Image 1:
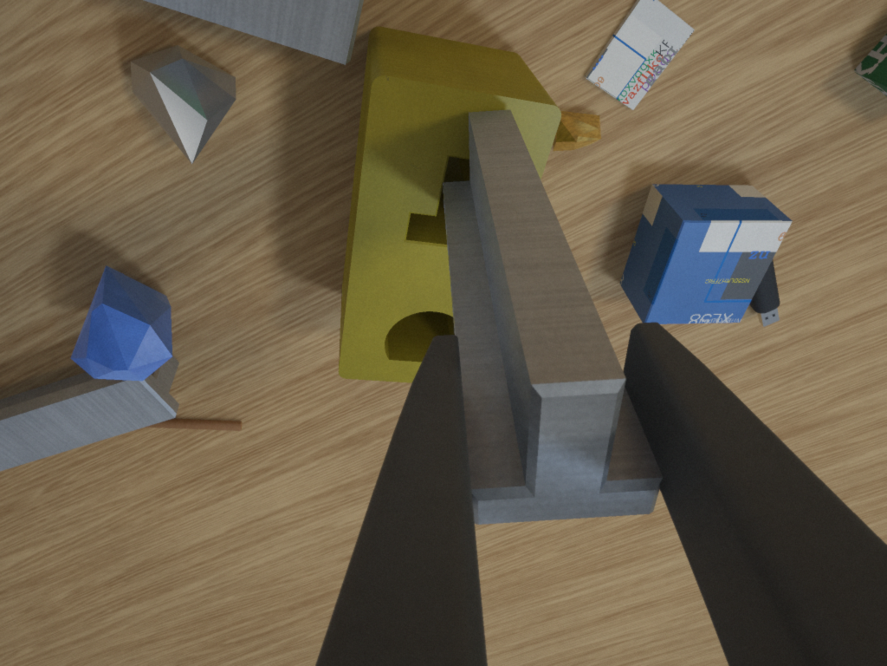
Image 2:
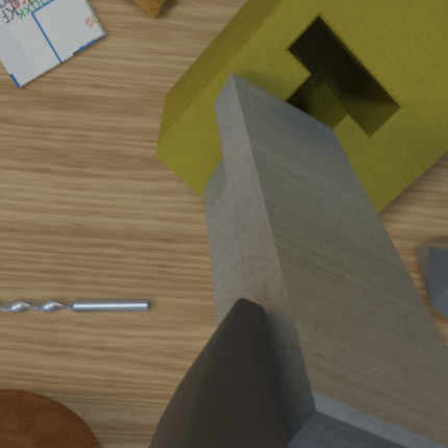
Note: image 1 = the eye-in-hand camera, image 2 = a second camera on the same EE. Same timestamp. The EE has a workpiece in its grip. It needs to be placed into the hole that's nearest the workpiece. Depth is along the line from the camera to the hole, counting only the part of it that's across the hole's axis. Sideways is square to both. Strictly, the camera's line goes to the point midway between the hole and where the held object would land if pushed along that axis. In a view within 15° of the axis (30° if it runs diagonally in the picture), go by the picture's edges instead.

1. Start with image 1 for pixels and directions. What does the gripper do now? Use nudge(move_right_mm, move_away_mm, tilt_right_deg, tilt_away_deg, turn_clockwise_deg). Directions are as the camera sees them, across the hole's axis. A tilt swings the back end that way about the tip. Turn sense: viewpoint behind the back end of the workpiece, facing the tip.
nudge(-12.7, 11.9, 3, 4, 14)

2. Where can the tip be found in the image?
(489, 158)

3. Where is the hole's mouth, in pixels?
(460, 205)

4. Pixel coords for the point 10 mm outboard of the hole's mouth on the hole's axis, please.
(464, 221)

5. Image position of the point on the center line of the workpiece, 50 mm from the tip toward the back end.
(511, 240)

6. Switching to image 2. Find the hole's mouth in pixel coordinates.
(314, 111)

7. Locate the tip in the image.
(251, 149)

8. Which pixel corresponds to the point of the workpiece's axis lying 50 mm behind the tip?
(276, 249)

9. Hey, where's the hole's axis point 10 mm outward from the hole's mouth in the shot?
(320, 122)

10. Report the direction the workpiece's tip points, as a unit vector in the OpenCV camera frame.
[-0.04, -0.61, 0.79]

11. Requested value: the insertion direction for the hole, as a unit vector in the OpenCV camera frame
[0.00, -0.54, 0.84]

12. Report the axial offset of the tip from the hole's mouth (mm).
1.3 mm

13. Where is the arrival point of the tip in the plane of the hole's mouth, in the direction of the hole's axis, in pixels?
(251, 148)

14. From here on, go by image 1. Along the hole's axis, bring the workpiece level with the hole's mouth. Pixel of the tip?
(488, 157)
